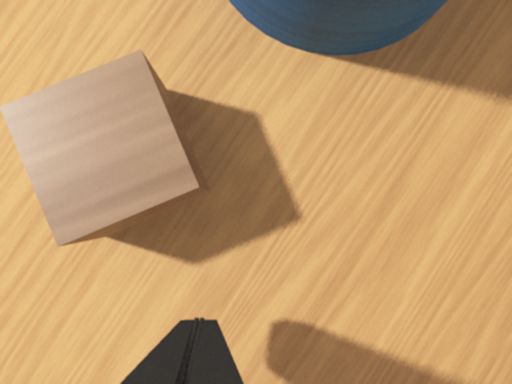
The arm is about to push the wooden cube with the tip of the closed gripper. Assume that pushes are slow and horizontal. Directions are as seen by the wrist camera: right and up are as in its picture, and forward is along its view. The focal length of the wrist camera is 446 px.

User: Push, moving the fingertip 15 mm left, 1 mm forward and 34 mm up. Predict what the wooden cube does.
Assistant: It slides along with almost no turn.
